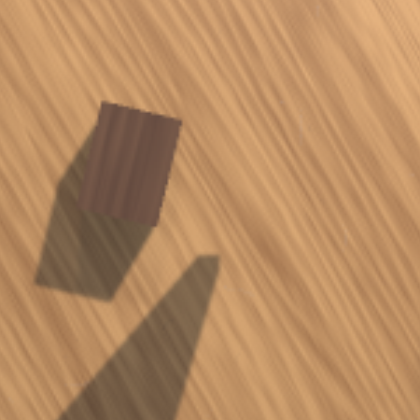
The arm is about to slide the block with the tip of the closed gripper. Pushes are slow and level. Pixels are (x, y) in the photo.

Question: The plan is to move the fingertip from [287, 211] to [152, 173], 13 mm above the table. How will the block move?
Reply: It slides along with almost no turn.
